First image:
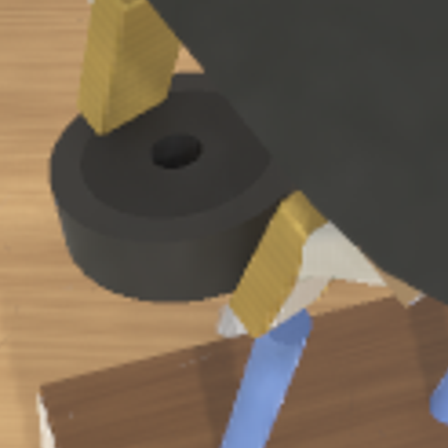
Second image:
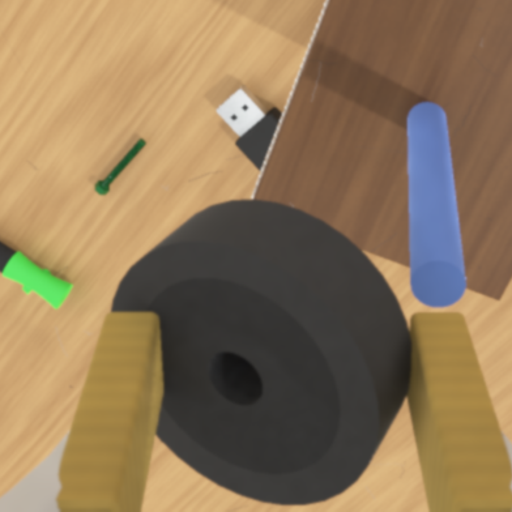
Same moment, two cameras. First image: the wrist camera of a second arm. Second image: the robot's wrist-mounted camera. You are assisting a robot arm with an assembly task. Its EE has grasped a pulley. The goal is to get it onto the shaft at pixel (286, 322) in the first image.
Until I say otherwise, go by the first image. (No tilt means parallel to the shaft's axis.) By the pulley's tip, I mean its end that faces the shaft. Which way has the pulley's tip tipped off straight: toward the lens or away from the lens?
Toward the lens, by 12°.
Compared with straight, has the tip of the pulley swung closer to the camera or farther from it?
closer
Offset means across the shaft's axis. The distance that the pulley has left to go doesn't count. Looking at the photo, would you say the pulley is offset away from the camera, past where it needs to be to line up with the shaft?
Yes
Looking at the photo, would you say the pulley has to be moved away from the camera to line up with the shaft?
No
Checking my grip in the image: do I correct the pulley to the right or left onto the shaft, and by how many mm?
Right, 18.2 mm
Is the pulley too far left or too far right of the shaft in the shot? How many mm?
Left, 18.2 mm
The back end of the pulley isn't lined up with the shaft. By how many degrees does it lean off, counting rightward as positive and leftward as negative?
-16°
